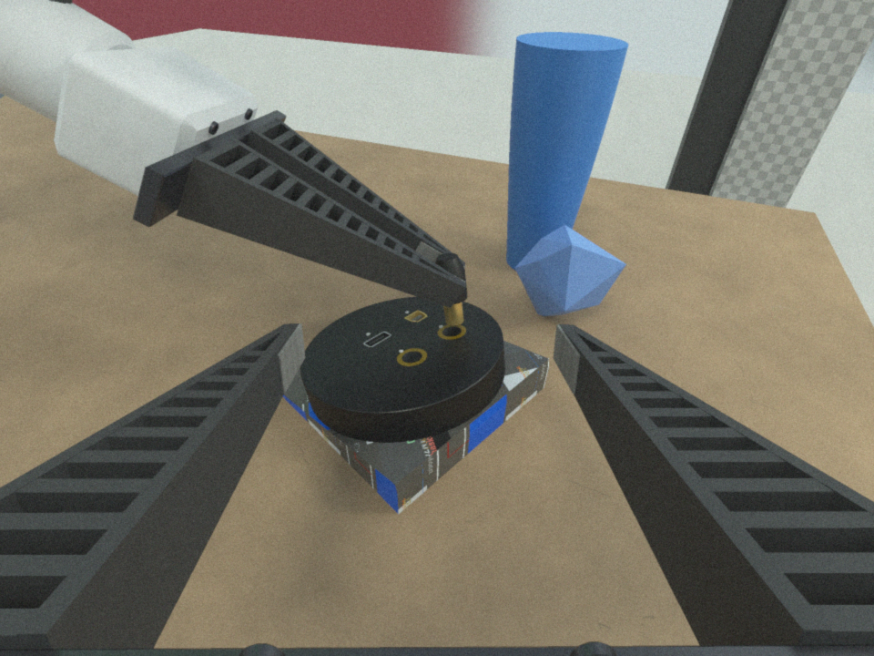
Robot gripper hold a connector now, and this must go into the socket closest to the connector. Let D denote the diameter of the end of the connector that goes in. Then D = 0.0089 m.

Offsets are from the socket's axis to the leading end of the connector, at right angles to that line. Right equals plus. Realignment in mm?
-2 mm

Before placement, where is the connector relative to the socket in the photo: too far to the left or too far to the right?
It's too far to the right.

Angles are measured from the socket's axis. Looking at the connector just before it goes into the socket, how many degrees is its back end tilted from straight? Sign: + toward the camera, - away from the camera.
-3°
